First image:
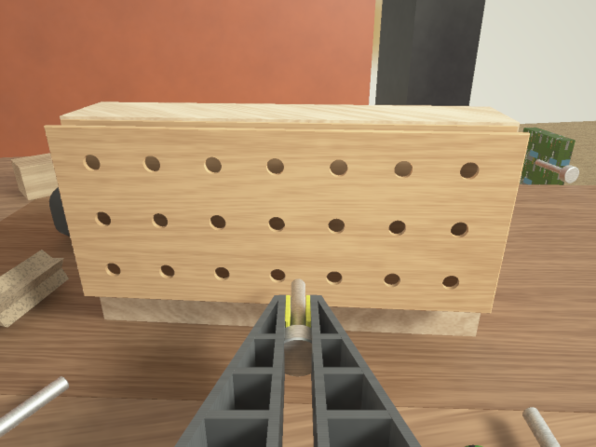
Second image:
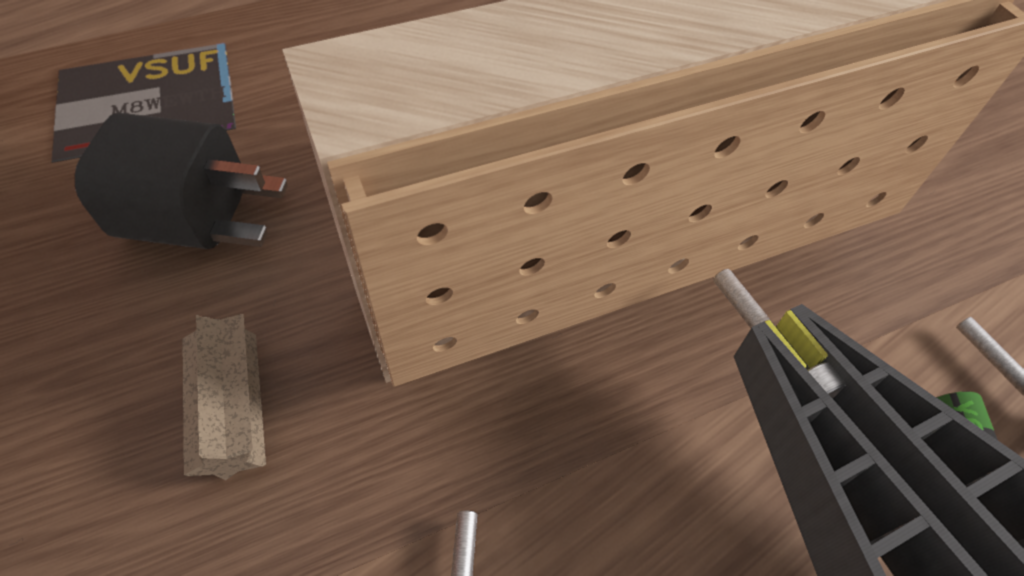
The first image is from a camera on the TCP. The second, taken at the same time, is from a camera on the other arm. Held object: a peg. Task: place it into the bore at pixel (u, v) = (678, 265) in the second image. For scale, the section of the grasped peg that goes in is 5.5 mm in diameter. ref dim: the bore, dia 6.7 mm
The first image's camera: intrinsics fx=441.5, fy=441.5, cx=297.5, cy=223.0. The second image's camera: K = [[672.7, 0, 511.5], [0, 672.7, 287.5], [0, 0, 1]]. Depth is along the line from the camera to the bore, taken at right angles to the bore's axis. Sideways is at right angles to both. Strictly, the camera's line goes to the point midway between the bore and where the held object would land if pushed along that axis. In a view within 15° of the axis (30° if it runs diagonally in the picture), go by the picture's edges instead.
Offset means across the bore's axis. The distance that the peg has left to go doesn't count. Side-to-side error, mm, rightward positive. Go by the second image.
8 mm

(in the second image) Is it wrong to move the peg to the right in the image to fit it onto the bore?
Yes

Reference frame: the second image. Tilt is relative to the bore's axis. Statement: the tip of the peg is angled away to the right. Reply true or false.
false

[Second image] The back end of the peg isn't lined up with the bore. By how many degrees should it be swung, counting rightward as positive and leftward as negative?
-4°
